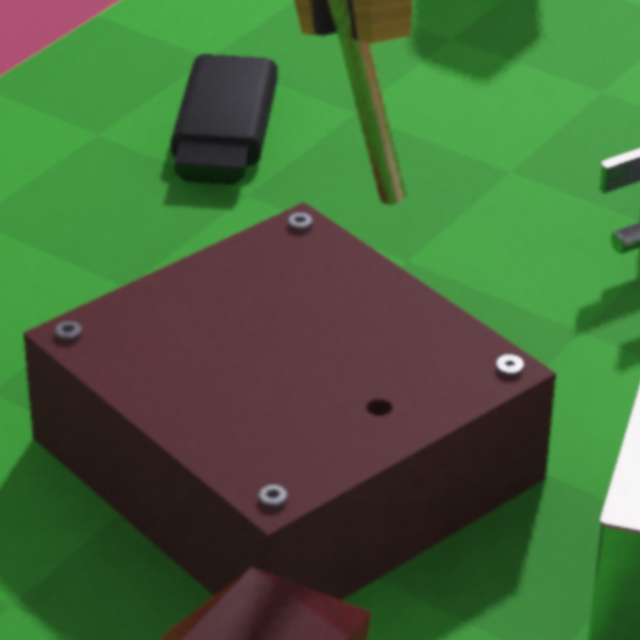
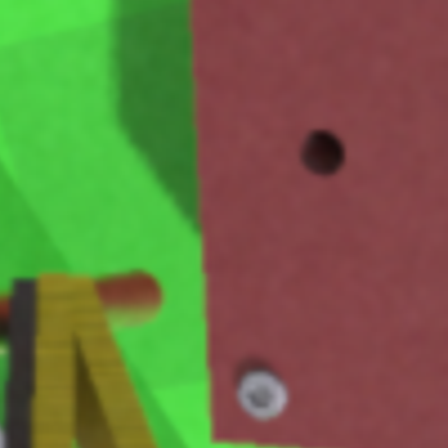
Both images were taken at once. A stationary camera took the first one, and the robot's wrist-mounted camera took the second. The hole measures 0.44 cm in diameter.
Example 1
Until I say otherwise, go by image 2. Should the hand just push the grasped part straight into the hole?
Not yet. Swing the grasped part's rear end 16° toward the bottom of the picture, pivoting on its tip. Move the grasped part 2.3 mm to the right and 0.8 mm toward the bottom of the picture. Then push it straight in.
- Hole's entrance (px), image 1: (379, 407)
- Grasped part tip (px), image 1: (392, 195)
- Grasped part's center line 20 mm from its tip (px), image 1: (367, 95)
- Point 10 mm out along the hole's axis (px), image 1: (380, 358)
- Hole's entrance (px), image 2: (322, 152)
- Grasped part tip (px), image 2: (137, 296)
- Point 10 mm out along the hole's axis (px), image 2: (290, 184)
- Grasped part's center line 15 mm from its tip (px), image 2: (68, 308)
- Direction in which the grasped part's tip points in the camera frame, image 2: [0.35, 0.12, 0.93]
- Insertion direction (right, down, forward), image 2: [0.36, -0.15, 0.92]
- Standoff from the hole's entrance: 42.9 mm
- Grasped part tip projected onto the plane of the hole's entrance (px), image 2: (297, 141)
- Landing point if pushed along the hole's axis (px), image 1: (384, 416)

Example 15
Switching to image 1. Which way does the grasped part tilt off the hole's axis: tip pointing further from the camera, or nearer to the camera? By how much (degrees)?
10° further
